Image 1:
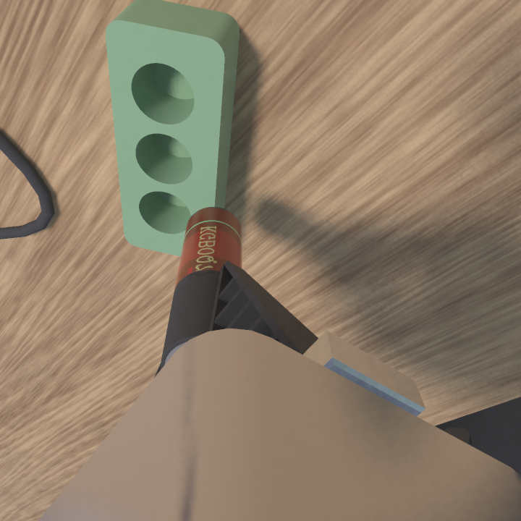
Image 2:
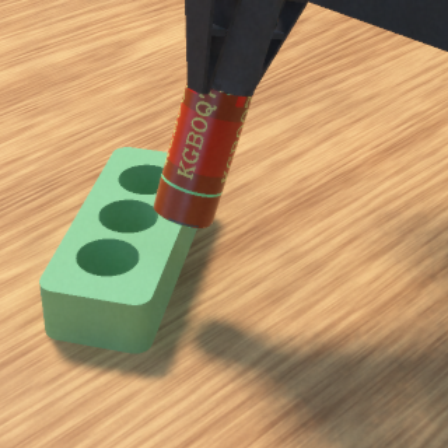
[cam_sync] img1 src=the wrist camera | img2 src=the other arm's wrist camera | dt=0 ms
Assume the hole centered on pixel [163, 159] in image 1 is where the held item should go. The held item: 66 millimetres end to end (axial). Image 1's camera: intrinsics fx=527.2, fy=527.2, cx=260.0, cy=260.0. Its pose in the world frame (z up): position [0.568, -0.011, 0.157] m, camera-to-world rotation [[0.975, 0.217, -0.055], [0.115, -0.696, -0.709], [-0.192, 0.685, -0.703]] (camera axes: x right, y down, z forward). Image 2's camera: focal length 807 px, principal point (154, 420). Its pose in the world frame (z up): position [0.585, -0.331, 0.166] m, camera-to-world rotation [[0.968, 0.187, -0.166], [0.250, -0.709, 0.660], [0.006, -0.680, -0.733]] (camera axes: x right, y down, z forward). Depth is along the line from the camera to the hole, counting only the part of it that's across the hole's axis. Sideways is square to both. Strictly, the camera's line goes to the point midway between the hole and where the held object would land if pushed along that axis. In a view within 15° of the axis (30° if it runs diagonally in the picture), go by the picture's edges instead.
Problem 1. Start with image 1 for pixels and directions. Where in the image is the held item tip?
(214, 231)
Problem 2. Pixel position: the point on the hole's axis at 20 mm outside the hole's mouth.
(142, 196)
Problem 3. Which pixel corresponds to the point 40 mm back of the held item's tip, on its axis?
(207, 303)
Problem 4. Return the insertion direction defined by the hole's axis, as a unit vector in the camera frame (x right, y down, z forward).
[0.19, -0.68, 0.70]
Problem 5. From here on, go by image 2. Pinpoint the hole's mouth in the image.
(128, 215)
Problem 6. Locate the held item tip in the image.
(182, 215)
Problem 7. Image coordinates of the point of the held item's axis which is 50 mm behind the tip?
(235, 37)
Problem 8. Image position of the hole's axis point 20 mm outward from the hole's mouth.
(127, 159)
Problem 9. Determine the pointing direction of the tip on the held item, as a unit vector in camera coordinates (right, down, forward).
[-0.25, 0.79, 0.56]
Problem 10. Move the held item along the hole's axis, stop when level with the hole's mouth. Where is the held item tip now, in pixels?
(181, 251)
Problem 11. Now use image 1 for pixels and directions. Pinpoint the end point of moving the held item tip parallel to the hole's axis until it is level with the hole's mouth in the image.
(223, 207)
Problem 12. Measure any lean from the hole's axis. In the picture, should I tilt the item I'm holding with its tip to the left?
No
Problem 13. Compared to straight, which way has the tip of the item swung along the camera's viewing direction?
Away from the camera
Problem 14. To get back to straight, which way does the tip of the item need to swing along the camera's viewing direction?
Toward the camera
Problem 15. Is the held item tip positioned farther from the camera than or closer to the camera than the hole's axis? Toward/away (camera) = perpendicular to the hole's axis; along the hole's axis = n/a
Farther
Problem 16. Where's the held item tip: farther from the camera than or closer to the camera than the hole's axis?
Farther
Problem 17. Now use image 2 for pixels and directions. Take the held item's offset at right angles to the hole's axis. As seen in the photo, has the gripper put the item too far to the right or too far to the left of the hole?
It has put it too far to the right.
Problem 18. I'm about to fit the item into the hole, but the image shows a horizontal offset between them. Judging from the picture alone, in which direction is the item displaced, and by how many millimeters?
Right, 17 mm.
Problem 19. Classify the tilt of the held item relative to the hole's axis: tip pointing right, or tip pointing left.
Left
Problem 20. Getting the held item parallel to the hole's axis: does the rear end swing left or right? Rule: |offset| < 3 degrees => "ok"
Left
